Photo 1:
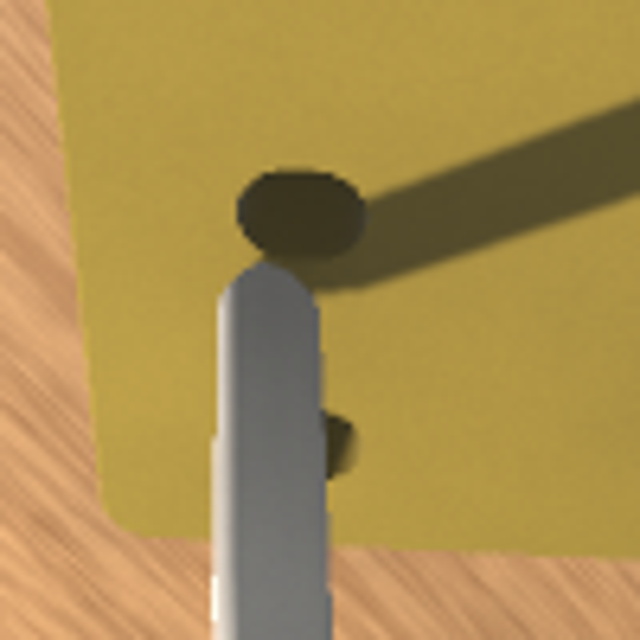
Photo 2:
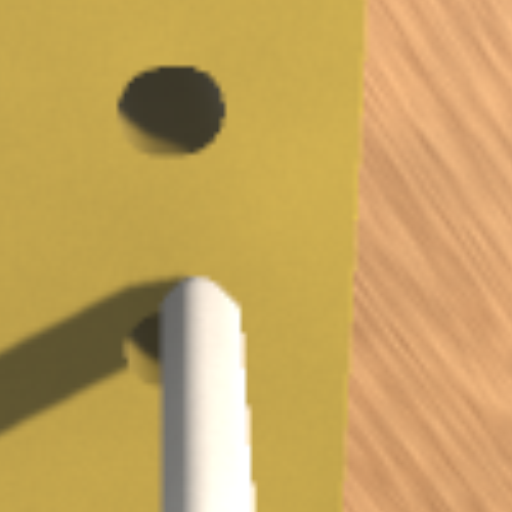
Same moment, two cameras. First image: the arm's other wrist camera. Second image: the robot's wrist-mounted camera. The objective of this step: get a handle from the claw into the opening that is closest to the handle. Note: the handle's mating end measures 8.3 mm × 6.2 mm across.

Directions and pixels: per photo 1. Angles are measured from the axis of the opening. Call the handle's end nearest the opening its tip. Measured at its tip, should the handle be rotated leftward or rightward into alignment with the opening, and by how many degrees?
Rightward, 4°

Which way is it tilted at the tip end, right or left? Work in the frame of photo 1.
left

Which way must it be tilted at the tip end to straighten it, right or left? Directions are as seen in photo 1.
right

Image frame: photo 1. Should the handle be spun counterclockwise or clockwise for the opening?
Counterclockwise

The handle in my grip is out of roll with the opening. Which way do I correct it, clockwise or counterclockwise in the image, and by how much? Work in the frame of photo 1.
Counterclockwise, by 25°.

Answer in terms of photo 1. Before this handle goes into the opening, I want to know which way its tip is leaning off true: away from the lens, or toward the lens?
Away from the lens

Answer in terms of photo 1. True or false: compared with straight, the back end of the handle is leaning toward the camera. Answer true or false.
true

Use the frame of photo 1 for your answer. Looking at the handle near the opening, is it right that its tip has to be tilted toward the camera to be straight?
Yes

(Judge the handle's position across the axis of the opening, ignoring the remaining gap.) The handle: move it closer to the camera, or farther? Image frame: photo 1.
Closer

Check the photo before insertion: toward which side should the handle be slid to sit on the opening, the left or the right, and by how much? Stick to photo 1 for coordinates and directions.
The right, 1.9 mm

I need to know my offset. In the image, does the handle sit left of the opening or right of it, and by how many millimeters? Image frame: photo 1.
Left of it, 1.9 mm

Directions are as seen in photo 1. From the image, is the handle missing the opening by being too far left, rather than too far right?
Yes
